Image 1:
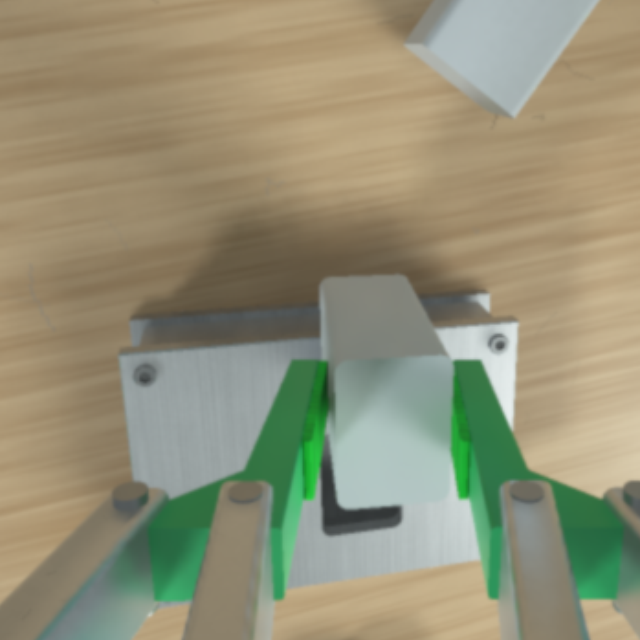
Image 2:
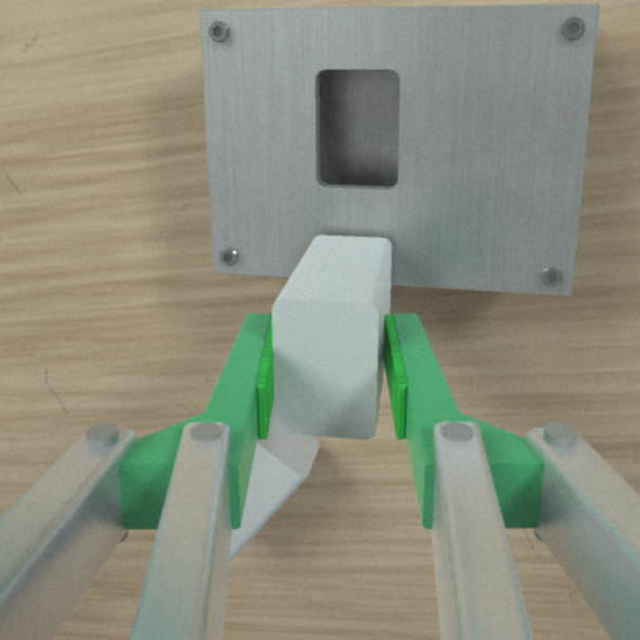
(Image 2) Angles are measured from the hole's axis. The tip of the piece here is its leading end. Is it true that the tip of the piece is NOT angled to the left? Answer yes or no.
no

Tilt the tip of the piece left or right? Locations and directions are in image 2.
Right

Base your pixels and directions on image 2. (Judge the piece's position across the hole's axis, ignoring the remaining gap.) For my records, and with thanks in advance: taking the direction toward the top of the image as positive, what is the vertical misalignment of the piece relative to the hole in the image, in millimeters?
-42 mm

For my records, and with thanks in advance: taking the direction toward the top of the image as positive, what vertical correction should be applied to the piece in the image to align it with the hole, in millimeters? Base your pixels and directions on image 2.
+42 mm

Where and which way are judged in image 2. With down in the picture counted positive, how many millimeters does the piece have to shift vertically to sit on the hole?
-42 mm

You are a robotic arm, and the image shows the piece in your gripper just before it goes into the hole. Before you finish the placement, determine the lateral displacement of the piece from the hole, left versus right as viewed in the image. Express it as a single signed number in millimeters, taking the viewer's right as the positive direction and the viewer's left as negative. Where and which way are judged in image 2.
-1 mm
